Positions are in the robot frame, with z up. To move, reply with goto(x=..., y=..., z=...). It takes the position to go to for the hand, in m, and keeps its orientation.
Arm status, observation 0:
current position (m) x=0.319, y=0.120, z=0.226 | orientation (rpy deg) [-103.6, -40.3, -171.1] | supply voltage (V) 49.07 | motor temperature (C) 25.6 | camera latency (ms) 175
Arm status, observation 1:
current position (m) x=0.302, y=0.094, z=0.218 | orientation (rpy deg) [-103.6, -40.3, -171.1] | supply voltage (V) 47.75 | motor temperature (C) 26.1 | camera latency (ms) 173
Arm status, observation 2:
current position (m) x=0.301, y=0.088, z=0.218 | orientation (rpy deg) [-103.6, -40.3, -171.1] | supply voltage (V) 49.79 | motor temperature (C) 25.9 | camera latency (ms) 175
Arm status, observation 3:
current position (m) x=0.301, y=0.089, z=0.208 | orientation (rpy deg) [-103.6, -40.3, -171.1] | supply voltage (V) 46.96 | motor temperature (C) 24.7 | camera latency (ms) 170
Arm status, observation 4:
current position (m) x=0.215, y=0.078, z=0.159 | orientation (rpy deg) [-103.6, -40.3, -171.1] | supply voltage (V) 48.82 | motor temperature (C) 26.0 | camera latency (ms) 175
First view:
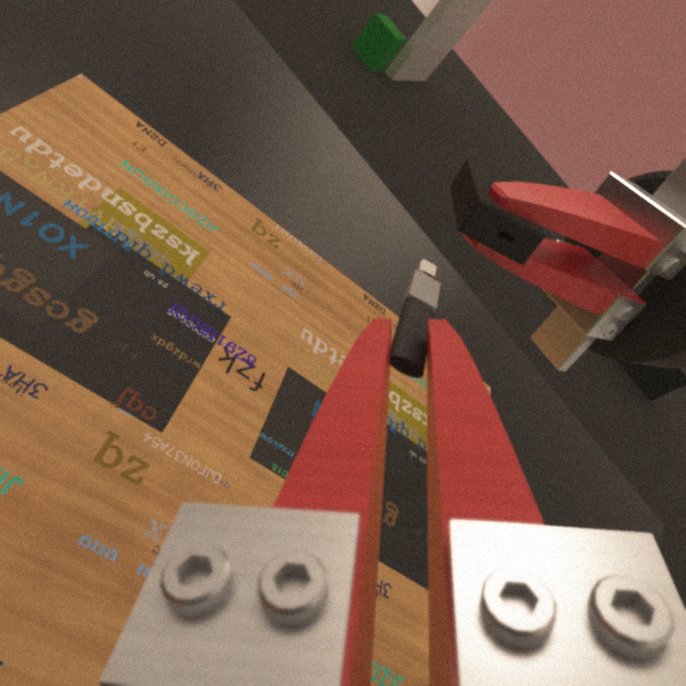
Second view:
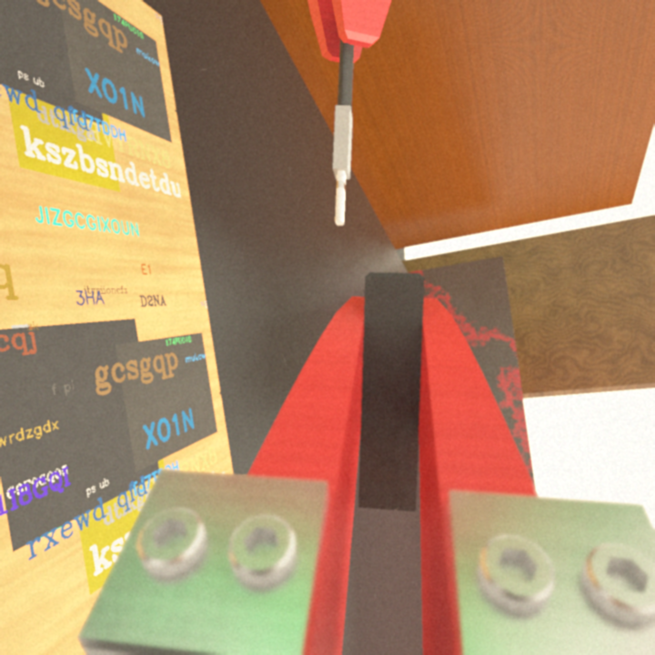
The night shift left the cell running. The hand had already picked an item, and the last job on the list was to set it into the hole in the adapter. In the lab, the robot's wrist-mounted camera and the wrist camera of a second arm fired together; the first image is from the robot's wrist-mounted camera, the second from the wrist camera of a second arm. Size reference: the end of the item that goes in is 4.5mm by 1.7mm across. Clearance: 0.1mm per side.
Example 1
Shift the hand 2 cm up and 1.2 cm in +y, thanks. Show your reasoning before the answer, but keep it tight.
Now at x=0.215, y=0.078, z=0.159
Move by x=0.000, y=0.012, z=0.020
x: 0.215 + 0.000 = 0.215
y: 0.078 + 0.012 = 0.090
z: 0.159 + 0.020 = 0.179
Answer: goto(x=0.215, y=0.090, z=0.179)
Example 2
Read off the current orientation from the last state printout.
[-103.6, -40.3, -171.1]
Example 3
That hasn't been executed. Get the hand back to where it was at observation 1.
goto(x=0.302, y=0.094, z=0.218)
